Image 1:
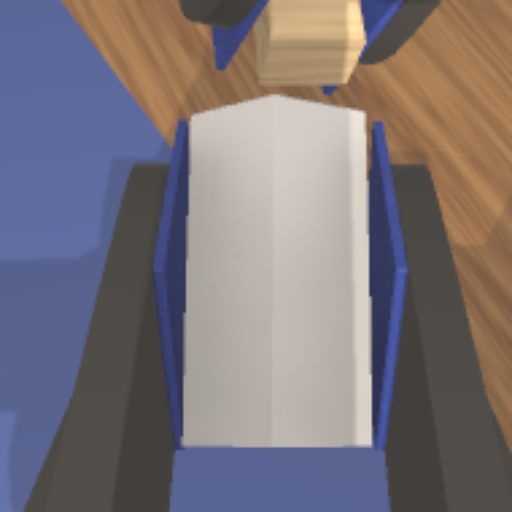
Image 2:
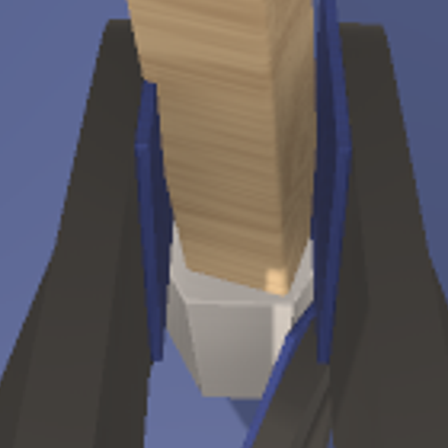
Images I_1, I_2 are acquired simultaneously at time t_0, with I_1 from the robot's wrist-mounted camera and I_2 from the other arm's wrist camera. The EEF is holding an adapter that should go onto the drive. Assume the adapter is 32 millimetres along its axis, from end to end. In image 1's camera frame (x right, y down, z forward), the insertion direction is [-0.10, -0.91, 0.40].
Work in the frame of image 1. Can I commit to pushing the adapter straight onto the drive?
No. Tilt the adapter's back end 6° to the right and 4° nearer to the camera, pivoting on its leading end. Twist it 17° anticlockwise, as seen from its back end. Shift the adapter 3.8 mm to the right and 3.6 mm nearer to the camera. Then slide it straight on.
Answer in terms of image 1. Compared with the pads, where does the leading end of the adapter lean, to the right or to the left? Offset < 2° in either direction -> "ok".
ok
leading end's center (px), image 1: (280, 128)
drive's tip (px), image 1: (310, 62)
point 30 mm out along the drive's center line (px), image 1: (347, 360)
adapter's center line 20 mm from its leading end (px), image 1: (280, 325)
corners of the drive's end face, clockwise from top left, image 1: (271, 39), (367, 38), (346, 84), (257, 85)
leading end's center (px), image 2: (242, 220)
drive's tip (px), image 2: (252, 237)
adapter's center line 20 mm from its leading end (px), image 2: (245, 296)
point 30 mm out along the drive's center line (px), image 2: (269, 374)
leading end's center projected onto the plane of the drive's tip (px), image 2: (238, 190)
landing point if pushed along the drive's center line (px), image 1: (275, 83)
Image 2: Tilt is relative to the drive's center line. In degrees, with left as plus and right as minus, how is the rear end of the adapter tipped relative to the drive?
+2°
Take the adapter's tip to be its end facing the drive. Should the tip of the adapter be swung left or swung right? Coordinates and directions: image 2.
It should be swung left.
